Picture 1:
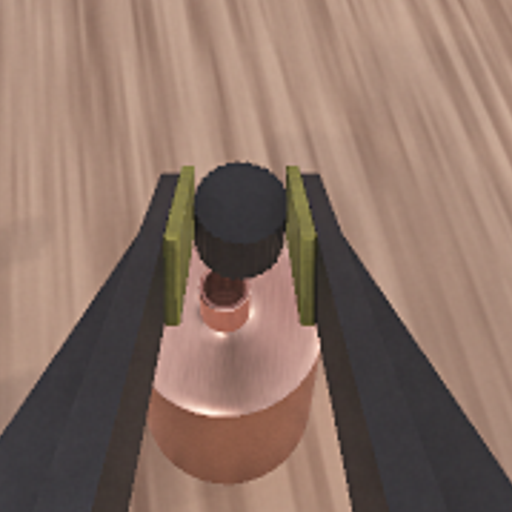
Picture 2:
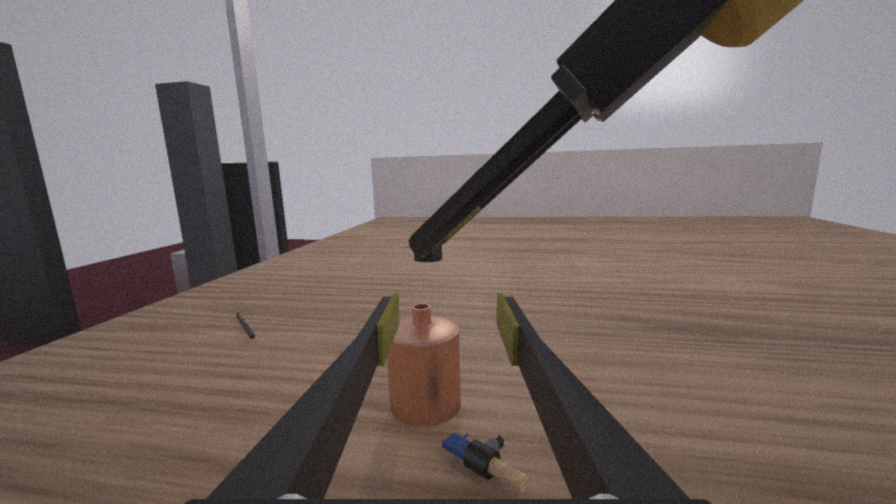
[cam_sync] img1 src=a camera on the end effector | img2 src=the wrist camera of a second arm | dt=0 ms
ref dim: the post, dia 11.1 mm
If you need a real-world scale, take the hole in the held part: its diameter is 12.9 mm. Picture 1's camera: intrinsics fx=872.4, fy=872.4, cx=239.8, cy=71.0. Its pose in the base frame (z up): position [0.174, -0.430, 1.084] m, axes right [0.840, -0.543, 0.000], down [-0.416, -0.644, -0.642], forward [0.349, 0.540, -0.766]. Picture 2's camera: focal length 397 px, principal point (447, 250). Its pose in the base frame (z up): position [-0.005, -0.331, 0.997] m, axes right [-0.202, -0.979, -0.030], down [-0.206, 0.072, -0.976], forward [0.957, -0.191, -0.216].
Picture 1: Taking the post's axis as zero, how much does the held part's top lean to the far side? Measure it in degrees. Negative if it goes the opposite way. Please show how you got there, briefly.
If it were straight, the held part would be seen about 29° from end-on
It's seen about 29° from end-on
Its top leans 29 - 29 = 0°
=> 0
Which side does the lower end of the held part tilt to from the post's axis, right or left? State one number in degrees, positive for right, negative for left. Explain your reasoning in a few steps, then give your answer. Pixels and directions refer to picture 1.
Lower end at (239, 238)
10 mm back along its center line: (240, 210)
If it were straight, that would be at (238, 210)
The difference has a component of 1.7 px right
At about 5.75 px/mm, that's 1.7 / 5.75 = 0.3 mm
Its top leans asin(0.3 / 10) = 2° that way, so its lower end points left
=> -2
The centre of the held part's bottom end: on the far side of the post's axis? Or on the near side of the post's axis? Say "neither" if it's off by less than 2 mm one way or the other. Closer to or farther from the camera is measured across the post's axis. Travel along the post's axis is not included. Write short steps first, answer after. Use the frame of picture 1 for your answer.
Picture 1: lower end at (239, 238), post at (224, 286)
Picture 2: lower end at (428, 259), post at (421, 306)
Let g be the gap along the axis, d the offset away from picture 1's camera, and s the offset to the right in picture 1
s ≈ 3.0 mm
In picture 1 it looks 8.4 mm out along the axis: 0.44 g + 0.9 d - 0.02 s = 8.4
In picture 2 it looks 26.7 mm out along the axis: 0.94 g + 0.15 d + 0.32 s = 26.7
Solving: g = 28.1 mm, d = -4.3 mm
=> near side
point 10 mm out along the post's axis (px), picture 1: (223, 264)
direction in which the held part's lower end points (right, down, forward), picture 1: [-0.03, 0.64, 0.77]
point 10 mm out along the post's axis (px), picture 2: (420, 290)
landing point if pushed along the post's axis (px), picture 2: (430, 305)
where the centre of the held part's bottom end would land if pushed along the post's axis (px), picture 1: (239, 306)
